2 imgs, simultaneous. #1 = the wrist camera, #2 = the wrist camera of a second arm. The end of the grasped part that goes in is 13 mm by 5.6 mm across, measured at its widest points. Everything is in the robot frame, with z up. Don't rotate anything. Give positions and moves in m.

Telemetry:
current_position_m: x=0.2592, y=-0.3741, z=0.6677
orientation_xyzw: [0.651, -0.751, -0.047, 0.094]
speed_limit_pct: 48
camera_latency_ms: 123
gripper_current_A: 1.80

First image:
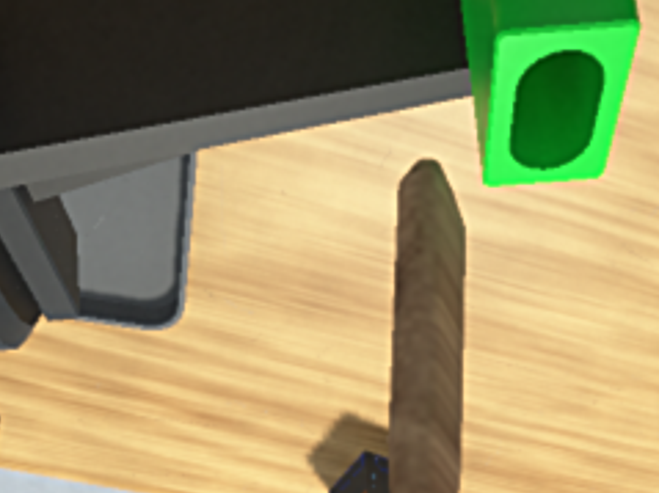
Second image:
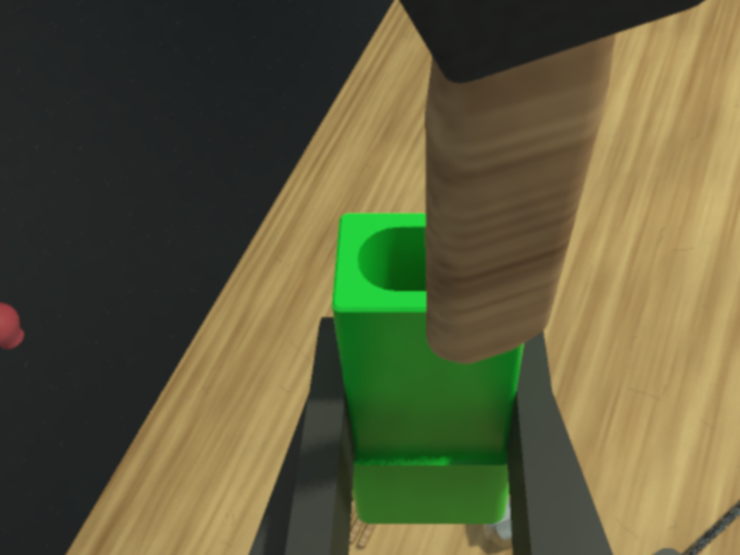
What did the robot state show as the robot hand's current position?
x=0.2592, y=-0.3741, z=0.6677
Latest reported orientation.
[0.651, -0.751, -0.047, 0.094]
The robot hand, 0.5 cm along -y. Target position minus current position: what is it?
x=0.0000, y=-0.0050, z=0.0000
